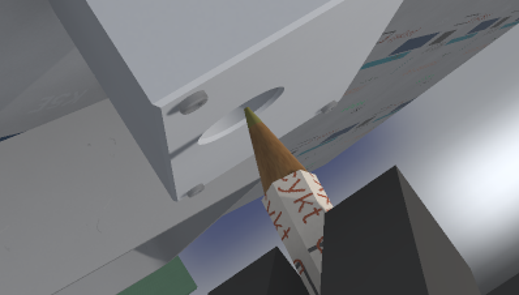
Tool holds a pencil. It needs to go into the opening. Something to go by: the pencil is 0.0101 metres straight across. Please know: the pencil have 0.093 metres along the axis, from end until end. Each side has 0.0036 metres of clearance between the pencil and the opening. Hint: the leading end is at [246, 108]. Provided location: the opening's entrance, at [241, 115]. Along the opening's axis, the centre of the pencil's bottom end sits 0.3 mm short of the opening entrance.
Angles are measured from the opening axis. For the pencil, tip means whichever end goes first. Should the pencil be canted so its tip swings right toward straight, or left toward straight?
Left
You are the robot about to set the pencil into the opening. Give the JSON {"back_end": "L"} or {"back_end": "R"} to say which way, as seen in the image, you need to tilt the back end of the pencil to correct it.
{"back_end": "R"}
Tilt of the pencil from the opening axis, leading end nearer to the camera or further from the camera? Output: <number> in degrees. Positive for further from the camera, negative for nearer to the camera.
21
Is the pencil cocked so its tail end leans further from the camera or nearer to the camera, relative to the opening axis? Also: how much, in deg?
nearer, 21°
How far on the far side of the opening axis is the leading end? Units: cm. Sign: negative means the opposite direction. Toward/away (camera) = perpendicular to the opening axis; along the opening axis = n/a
-0.51
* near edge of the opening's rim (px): [236, 108]
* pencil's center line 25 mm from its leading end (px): [307, 223]
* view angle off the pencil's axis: 59°
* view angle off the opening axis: 80°
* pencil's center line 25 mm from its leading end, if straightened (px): [323, 225]
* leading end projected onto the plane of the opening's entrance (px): [245, 107]
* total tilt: 21°
